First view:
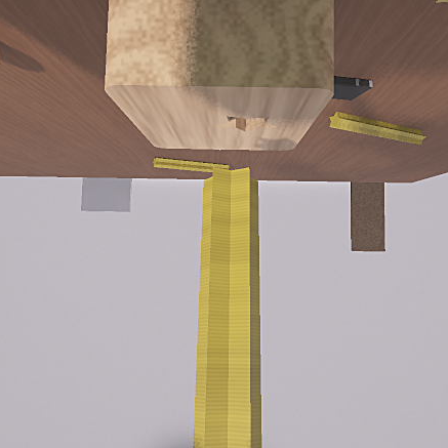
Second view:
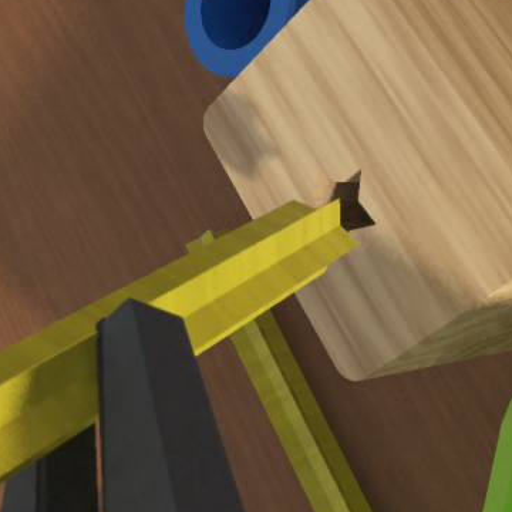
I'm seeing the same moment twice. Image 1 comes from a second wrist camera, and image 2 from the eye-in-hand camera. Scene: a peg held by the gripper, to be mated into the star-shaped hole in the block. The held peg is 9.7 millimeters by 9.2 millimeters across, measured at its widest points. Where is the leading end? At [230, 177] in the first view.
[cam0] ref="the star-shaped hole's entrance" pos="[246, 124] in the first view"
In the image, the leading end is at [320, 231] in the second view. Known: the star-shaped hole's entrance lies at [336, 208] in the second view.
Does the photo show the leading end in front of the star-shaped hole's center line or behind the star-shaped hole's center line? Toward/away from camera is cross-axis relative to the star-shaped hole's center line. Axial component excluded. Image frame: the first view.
In front
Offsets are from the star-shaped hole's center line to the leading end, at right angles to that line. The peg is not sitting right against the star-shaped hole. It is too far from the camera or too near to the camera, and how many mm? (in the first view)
Too near to the camera, by 5.3 mm.
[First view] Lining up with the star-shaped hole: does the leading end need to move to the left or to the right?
Right
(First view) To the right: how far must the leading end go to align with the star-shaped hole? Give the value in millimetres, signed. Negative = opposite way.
2.7
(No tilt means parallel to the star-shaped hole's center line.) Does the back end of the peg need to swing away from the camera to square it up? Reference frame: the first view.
Yes
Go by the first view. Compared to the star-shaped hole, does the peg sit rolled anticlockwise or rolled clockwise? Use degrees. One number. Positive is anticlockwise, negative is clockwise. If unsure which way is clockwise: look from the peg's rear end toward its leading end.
0
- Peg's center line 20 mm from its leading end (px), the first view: [229, 294]
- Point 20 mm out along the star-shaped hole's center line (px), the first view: [245, 230]
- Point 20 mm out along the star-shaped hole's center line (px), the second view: [236, 211]
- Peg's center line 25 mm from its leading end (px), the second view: [212, 294]
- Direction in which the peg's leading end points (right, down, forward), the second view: [0.64, -0.29, 0.72]
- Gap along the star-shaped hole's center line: 10.8 mm
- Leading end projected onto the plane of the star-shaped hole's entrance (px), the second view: [371, 229]
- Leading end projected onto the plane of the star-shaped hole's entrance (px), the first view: [232, 116]
